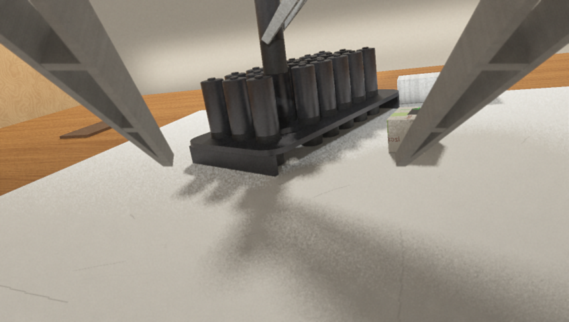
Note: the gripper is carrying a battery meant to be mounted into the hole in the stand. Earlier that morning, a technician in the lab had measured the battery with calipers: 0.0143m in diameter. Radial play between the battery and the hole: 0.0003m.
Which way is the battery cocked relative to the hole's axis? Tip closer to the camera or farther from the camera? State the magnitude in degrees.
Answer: Closer, 1°
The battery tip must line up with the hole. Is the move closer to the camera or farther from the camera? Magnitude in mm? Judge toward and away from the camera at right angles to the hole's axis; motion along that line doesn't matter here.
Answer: Can't tell exactly from this view: somewhere between 3.0 mm closer and 8.0 mm farther. A closer look or another angle would help.
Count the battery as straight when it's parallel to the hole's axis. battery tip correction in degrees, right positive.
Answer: 2
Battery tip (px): (275, 73)
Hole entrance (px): (290, 130)
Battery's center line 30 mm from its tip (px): (269, 19)
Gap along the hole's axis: 34.6 mm
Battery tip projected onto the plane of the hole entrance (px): (284, 130)
